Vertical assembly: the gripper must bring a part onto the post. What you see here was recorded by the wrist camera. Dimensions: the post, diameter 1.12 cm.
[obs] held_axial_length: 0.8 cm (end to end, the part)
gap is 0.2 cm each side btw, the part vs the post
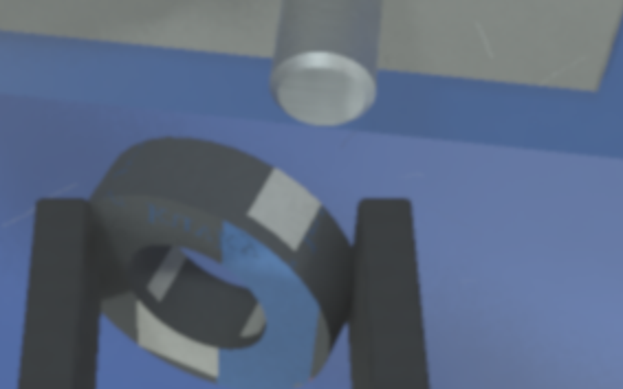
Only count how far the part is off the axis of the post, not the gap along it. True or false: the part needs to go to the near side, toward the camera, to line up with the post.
True

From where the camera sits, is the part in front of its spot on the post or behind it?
behind

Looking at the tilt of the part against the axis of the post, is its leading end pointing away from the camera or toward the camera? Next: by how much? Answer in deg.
away, 1 deg

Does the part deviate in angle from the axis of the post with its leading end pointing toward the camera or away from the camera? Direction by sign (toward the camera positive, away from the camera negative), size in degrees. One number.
-1

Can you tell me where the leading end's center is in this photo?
(231, 238)

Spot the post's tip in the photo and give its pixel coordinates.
(321, 97)

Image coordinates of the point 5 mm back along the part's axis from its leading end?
(210, 273)

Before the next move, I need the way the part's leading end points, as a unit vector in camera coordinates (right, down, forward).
[0.42, -0.69, 0.59]

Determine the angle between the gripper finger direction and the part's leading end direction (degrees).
25 deg

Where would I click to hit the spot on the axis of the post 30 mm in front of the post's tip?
(294, 337)

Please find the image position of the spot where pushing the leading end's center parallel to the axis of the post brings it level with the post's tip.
(247, 127)
